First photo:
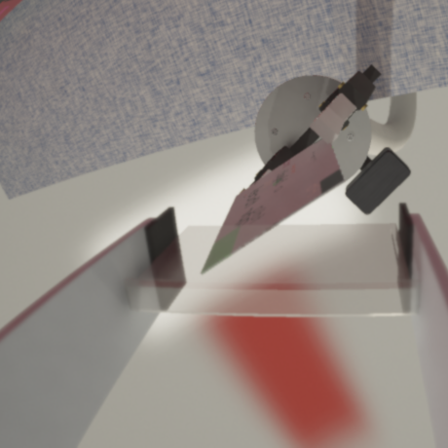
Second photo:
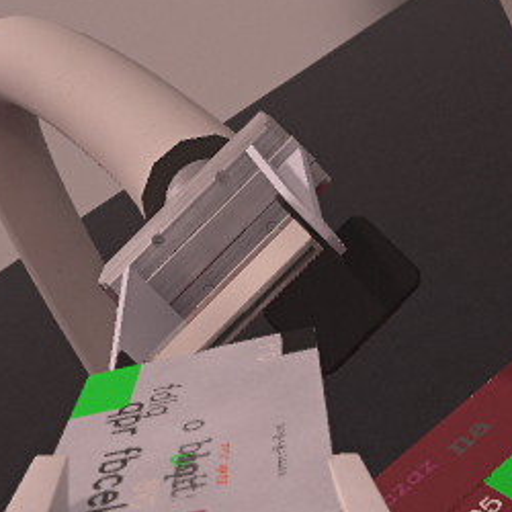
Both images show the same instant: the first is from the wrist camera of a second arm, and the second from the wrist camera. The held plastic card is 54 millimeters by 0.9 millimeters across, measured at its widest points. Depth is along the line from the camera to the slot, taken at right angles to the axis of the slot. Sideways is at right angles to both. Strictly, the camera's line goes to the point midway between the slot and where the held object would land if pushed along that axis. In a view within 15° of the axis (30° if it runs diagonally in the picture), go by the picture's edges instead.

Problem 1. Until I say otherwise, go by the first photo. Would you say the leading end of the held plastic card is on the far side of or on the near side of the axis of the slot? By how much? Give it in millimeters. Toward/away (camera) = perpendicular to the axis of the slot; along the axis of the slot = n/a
7 mm to the far side
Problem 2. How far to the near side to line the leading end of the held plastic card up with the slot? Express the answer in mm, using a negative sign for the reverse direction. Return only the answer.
7
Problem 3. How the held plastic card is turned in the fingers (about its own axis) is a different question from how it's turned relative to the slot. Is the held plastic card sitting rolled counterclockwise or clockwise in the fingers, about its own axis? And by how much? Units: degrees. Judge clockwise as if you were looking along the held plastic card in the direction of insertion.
14° counterclockwise
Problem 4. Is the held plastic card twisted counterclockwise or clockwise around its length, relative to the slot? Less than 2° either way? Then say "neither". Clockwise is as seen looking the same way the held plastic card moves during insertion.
Clockwise
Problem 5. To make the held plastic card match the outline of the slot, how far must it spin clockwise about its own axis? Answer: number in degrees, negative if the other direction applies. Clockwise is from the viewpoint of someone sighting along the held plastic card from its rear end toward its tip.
-31
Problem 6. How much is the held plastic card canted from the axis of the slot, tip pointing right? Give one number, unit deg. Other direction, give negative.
6
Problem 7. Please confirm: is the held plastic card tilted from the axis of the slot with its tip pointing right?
Yes
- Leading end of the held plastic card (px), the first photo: (269, 229)
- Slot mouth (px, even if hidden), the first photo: (289, 231)
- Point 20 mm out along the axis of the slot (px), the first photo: (298, 208)
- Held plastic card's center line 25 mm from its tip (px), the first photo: (273, 204)
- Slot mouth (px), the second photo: (234, 326)
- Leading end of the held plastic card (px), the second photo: (201, 352)
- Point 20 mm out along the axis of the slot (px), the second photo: (238, 349)
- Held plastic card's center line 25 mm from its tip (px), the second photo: (193, 395)
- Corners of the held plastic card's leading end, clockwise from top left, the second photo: (94, 374), (308, 326), (309, 330), (95, 377)
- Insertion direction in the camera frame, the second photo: [-0.03, -0.03, 1.00]
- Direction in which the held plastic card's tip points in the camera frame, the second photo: [0.05, -0.12, 0.99]
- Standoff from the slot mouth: 12 mm
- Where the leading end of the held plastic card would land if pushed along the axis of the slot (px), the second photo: (200, 339)
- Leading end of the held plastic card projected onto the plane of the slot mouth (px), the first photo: (261, 244)
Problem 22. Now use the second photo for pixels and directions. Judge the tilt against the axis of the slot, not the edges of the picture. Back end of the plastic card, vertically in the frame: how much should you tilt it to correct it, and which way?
5°, up
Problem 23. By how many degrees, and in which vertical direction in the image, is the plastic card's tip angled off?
5° up
